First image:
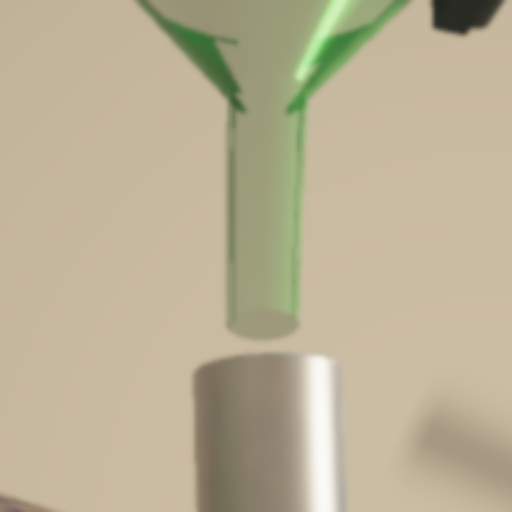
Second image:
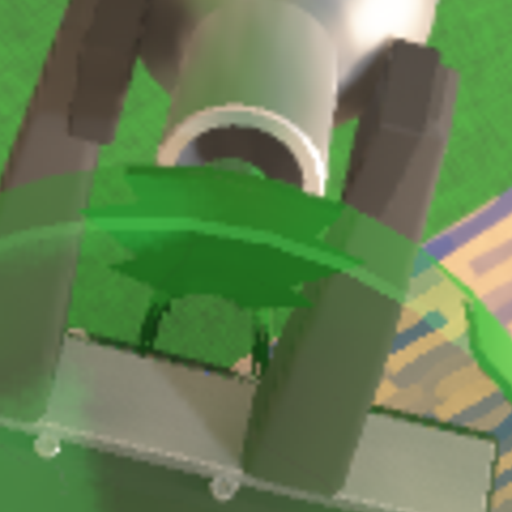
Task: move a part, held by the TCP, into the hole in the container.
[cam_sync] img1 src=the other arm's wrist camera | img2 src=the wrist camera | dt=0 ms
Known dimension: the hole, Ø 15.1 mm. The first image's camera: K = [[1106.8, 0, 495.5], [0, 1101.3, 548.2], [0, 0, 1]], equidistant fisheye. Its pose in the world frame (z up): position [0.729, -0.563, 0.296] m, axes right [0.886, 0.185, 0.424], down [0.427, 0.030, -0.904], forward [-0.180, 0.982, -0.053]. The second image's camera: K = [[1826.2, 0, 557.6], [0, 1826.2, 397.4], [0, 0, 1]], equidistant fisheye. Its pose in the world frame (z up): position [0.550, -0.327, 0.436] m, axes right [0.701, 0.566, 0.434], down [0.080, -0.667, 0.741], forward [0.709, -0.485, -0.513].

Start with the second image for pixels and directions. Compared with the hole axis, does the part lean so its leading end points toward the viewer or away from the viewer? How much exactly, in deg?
away, 12 deg
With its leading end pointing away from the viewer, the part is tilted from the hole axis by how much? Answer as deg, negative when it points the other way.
+12
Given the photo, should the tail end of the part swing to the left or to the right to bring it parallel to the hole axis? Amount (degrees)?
0 deg
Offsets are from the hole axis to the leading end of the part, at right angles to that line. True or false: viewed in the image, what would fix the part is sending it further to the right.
True
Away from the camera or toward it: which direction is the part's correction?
Away from the camera.
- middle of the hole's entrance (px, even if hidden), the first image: (267, 368)
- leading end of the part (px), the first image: (262, 325)
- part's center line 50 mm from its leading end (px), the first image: (269, 42)
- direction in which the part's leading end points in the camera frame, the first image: [0.07, 0.97, -0.24]
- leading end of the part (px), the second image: (229, 199)
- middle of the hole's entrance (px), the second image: (238, 182)
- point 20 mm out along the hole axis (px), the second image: (219, 281)
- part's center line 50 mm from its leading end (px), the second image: (195, 400)
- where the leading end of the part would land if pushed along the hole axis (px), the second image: (235, 170)
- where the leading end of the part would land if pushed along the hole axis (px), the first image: (263, 371)
